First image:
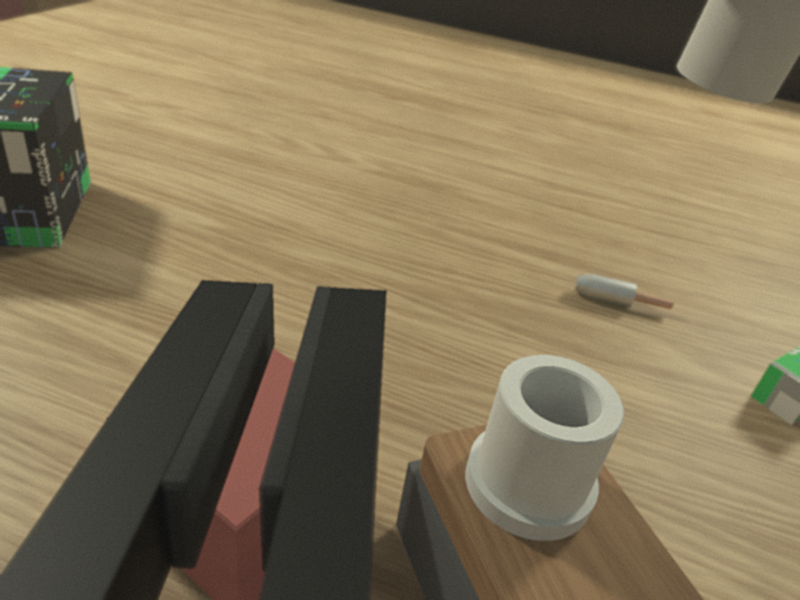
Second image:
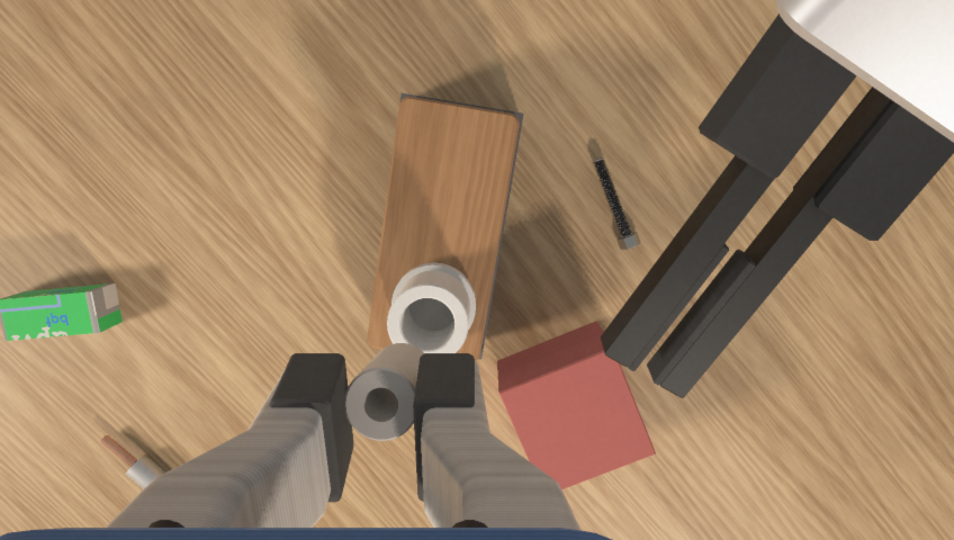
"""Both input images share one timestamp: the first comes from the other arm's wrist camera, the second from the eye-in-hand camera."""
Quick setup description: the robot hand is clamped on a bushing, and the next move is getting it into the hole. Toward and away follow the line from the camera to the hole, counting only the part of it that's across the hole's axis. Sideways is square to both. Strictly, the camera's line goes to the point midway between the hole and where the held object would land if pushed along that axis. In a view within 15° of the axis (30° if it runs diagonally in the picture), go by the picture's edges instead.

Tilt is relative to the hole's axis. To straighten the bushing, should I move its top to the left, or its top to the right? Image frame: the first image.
Top to the left
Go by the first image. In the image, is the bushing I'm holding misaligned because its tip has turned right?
No
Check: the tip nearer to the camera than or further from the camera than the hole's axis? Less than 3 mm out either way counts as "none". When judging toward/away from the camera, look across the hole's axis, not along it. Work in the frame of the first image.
nearer
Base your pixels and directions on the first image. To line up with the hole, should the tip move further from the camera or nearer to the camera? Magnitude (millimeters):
4.3 mm further
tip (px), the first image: (724, 81)
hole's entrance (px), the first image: (561, 395)
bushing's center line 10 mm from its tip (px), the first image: (762, 10)
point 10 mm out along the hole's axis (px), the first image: (574, 360)
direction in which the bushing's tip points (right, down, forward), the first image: [-0.20, 0.74, 0.64]
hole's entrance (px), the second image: (427, 324)
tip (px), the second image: (401, 374)
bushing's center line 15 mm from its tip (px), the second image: (390, 390)
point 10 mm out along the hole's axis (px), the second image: (425, 332)
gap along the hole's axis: 70.5 mm
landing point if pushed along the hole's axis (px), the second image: (428, 302)
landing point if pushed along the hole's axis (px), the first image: (584, 418)
